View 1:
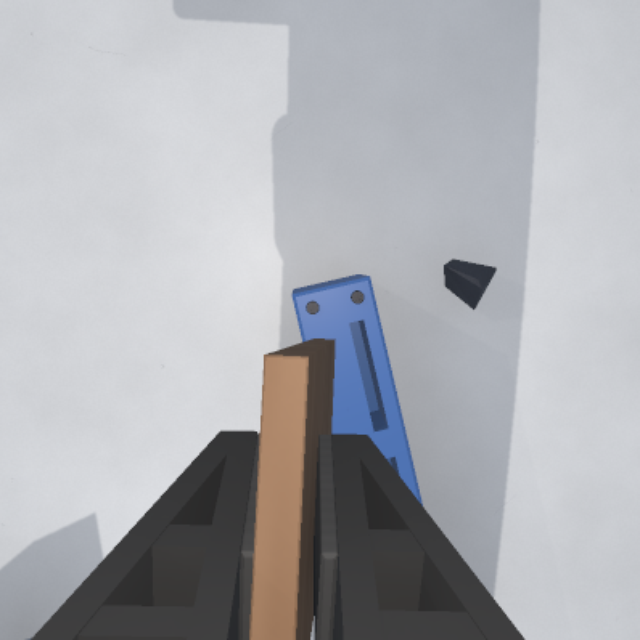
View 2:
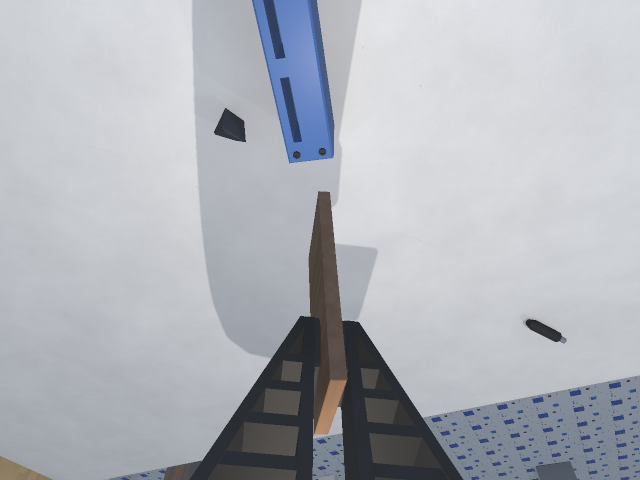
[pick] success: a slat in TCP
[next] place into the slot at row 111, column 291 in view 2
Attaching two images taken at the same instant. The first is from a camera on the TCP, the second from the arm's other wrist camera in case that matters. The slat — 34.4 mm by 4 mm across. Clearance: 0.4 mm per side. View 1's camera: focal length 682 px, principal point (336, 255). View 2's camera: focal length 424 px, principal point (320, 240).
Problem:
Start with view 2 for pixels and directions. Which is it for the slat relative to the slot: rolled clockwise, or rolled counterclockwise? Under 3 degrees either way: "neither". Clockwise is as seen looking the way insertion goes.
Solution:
clockwise
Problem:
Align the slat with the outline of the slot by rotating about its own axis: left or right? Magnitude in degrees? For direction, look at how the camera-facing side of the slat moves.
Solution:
15 degrees left
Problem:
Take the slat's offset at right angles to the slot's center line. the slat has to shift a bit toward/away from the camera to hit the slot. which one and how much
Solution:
toward, 3.1 mm
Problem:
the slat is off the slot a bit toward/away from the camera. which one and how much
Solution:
away, 3.1 mm
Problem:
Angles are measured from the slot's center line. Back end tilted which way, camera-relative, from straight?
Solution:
Away from the camera.
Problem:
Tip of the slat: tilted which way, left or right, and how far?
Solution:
5° to the left
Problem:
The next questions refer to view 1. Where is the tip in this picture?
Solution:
(320, 432)
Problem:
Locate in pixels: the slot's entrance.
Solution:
(368, 375)
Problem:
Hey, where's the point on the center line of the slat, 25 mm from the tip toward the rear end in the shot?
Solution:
(311, 459)
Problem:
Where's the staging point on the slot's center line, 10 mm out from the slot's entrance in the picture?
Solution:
(372, 381)
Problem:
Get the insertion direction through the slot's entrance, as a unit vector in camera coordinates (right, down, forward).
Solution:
[-0.05, 0.01, 1.00]
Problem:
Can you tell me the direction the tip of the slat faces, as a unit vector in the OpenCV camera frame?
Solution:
[0.04, 0.10, 0.99]
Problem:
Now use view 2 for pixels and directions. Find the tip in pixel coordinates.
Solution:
(318, 227)
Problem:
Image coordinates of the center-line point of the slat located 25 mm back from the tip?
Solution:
(321, 280)
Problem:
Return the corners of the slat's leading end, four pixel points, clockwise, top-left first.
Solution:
(318, 190), (329, 191), (318, 258), (308, 258)
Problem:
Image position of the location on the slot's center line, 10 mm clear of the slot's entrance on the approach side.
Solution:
(289, 120)
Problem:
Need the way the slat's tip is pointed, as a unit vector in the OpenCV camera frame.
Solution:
[-0.04, -0.72, 0.69]
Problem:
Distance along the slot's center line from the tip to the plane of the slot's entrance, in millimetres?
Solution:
87.7 mm
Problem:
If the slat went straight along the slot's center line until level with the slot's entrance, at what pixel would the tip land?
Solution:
(324, 122)
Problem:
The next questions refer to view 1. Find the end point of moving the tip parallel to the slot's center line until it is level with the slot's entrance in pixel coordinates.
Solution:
(313, 362)
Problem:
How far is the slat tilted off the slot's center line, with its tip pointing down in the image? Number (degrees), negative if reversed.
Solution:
+5
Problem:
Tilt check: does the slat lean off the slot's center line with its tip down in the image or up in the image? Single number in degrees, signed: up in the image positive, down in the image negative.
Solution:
-5
